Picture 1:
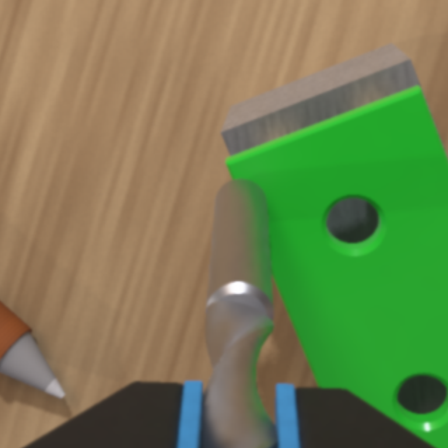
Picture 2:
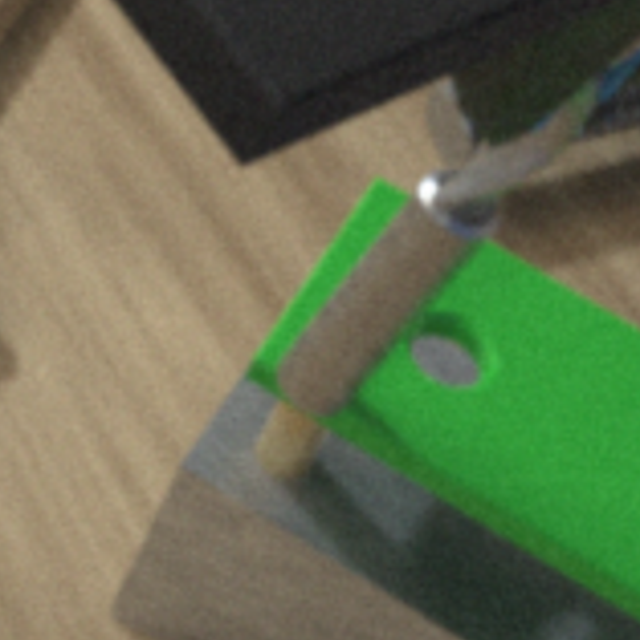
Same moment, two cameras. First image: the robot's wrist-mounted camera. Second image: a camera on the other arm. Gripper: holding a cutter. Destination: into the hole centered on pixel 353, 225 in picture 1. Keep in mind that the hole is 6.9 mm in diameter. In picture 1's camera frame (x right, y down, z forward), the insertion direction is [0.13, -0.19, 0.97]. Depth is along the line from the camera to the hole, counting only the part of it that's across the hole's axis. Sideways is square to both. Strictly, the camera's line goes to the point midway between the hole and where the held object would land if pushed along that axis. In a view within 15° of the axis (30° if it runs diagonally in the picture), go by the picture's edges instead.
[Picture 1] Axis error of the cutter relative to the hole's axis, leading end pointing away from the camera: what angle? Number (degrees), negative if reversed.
-7
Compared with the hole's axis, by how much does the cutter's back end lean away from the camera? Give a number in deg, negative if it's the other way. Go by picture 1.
7
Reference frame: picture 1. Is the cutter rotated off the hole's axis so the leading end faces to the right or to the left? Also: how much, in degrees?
3° left
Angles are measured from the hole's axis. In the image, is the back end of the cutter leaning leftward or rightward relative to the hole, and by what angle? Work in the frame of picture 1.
Rightward, 3°
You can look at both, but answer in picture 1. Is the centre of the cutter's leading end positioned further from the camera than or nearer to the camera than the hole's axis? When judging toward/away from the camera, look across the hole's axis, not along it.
nearer
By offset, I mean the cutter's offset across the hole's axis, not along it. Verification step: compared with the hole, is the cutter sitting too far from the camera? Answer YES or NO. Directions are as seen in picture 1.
NO
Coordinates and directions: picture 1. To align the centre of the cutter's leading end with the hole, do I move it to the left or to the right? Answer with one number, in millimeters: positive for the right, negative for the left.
14.2
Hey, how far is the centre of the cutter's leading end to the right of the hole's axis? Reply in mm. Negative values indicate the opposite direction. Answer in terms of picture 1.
-14.2
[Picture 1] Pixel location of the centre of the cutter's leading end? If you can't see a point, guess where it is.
(240, 200)
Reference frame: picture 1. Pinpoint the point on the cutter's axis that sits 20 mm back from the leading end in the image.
(240, 272)
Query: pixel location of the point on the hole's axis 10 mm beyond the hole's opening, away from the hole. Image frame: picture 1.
(359, 251)
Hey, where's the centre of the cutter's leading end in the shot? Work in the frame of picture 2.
(310, 386)
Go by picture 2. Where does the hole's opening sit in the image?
(452, 349)
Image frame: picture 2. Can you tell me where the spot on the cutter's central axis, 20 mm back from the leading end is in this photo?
(413, 261)
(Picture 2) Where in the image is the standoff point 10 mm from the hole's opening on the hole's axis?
(492, 280)
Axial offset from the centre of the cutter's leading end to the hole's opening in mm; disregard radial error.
0.5 mm
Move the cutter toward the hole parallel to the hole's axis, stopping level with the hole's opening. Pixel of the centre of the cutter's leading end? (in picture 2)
(308, 389)
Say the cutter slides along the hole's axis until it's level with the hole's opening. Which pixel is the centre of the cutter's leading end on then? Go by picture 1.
(241, 199)
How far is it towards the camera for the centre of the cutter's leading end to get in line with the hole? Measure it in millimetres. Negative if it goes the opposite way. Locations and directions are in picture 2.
-11.7
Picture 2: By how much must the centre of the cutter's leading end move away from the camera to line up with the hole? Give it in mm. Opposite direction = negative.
11.7
